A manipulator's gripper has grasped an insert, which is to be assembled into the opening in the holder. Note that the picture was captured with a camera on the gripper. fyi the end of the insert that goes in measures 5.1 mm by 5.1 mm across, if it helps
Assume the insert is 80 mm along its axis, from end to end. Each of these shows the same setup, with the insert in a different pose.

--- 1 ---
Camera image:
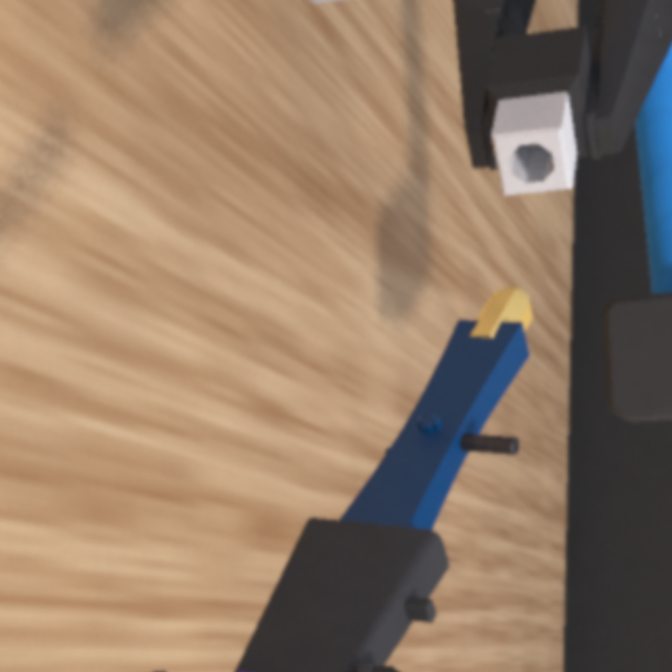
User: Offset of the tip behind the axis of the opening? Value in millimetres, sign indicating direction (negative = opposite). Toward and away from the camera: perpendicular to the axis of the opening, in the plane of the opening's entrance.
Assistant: 5.3
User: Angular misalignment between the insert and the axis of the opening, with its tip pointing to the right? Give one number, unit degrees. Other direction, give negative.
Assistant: 13

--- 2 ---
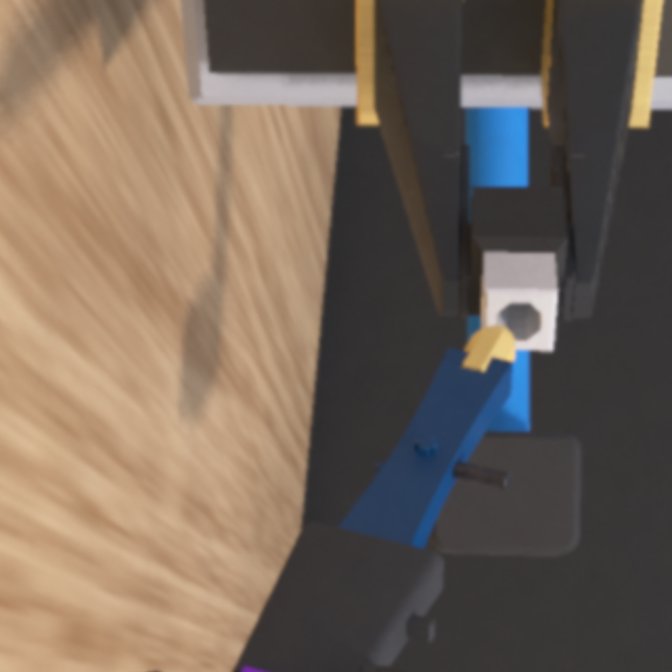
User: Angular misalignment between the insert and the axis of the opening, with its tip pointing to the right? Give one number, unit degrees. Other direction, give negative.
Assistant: 18

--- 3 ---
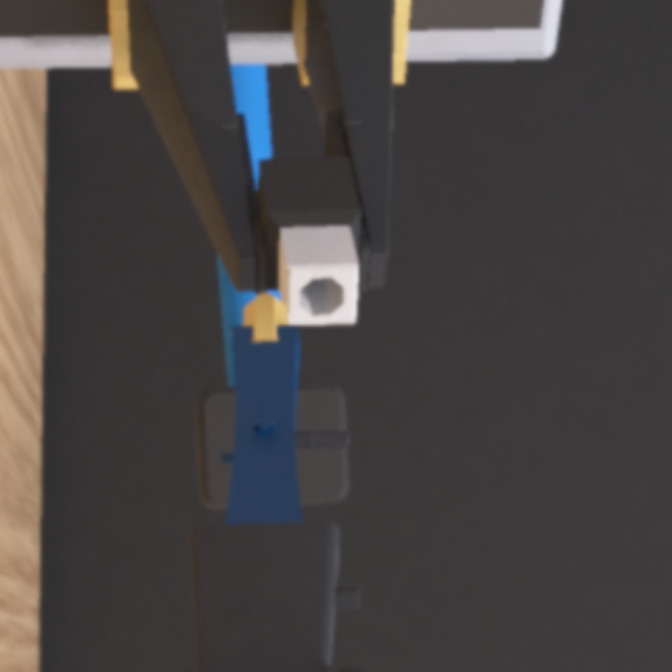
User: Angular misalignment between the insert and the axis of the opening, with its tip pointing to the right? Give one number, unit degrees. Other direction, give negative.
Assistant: 5

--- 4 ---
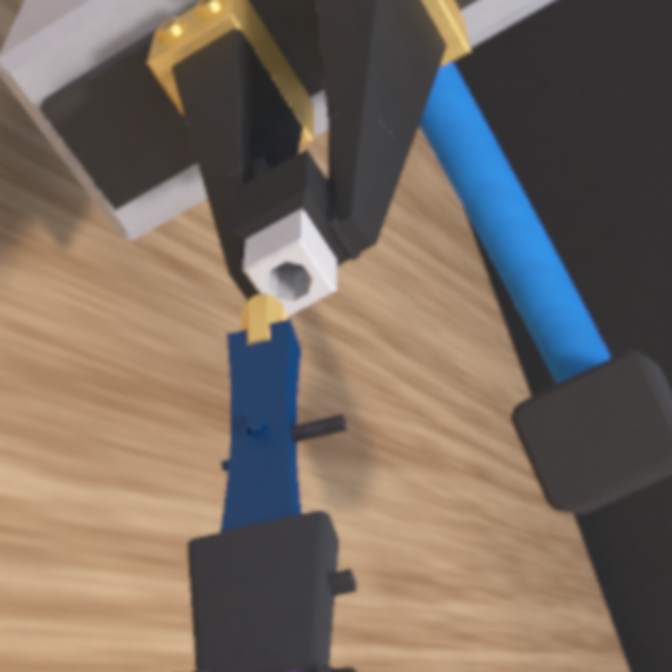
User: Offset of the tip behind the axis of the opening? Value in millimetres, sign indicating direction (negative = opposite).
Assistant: -2.6
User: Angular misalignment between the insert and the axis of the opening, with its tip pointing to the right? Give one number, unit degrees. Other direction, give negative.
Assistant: -2

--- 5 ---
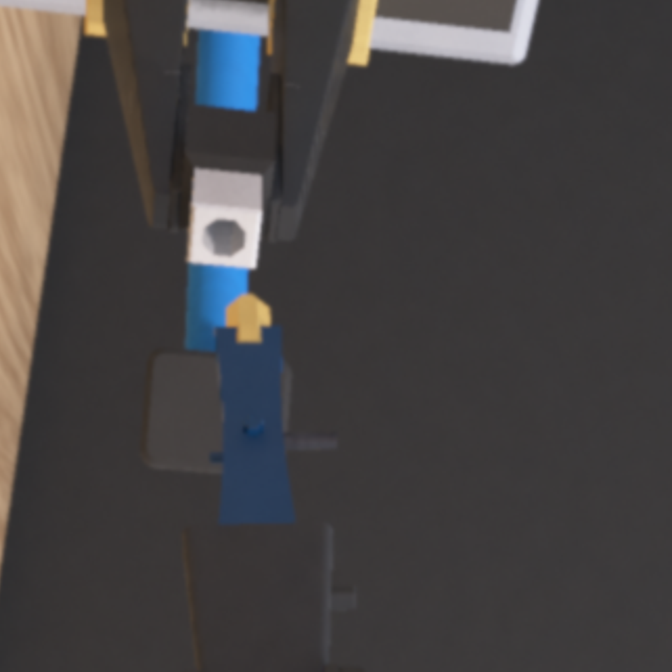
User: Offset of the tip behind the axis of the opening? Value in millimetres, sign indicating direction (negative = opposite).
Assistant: 1.2
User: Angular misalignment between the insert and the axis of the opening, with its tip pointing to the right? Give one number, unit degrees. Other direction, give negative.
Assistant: -2

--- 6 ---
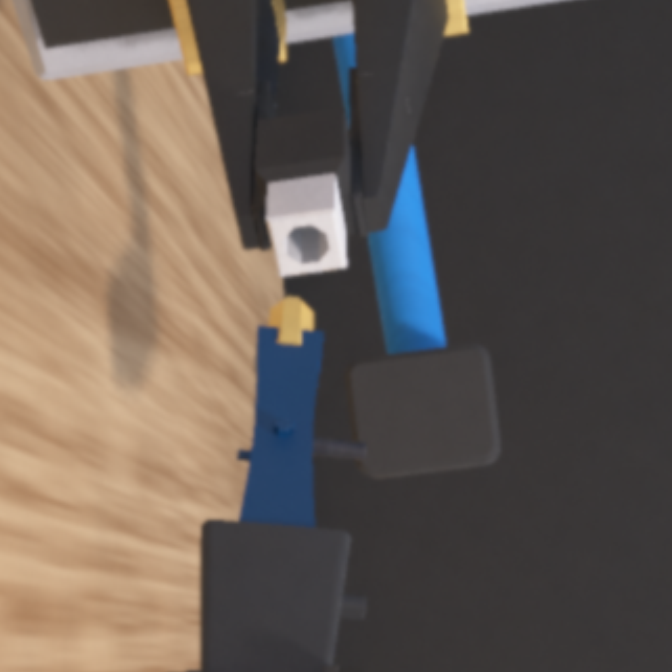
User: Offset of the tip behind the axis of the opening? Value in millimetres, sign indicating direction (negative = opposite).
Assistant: 2.5
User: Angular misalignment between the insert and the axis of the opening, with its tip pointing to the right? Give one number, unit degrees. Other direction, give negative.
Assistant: 2

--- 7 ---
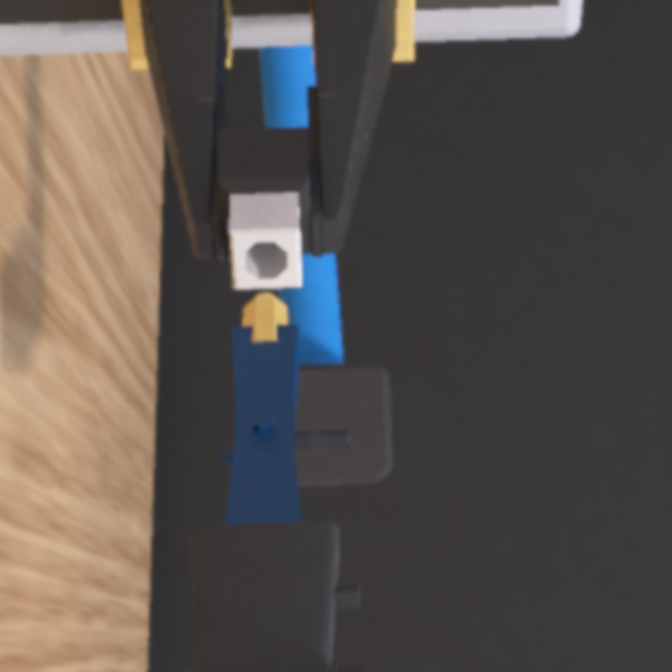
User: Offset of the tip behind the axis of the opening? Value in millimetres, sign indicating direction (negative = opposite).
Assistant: 0.0
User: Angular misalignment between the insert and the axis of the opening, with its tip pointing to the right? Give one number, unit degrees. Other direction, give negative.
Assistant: 0
